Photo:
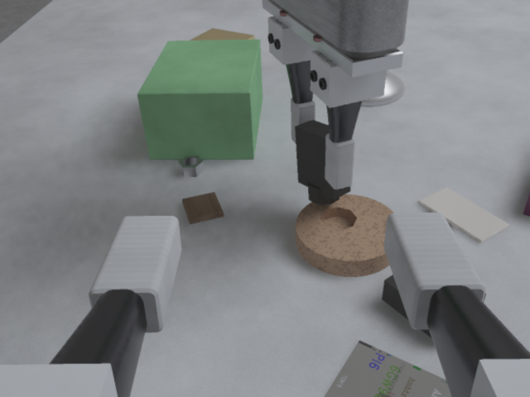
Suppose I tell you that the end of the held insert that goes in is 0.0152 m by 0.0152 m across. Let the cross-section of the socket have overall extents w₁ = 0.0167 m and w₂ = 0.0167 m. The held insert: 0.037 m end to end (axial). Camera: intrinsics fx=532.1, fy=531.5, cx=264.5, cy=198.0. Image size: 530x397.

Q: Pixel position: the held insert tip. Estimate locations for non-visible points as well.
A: [324, 197]
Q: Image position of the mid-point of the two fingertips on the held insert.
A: [319, 160]
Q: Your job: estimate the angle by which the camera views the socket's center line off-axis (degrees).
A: 51 deg
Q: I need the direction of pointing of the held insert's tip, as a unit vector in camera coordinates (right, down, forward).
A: [0.08, 0.86, 0.50]
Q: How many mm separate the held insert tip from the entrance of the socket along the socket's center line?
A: 4.1 mm
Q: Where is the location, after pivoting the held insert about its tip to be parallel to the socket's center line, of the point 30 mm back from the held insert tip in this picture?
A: [325, 145]
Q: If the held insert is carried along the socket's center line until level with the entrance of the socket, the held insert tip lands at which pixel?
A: [323, 203]
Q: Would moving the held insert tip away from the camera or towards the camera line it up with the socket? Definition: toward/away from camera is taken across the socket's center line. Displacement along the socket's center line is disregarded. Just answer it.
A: Towards
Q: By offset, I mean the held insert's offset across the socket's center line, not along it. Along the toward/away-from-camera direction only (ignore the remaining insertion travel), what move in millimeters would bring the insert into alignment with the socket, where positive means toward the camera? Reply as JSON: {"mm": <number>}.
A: {"mm": 11.0}
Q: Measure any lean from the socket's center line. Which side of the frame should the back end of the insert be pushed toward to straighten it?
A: Right
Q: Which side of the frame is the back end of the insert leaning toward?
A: Left
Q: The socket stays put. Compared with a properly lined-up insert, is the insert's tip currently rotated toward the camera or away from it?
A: The tip is rotated 6° toward the camera.
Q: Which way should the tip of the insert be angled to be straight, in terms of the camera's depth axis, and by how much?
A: Away from the camera, 6°
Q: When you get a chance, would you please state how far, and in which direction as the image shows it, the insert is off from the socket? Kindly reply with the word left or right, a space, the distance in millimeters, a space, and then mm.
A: left 7.5 mm
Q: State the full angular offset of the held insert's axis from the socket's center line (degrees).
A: 7 deg
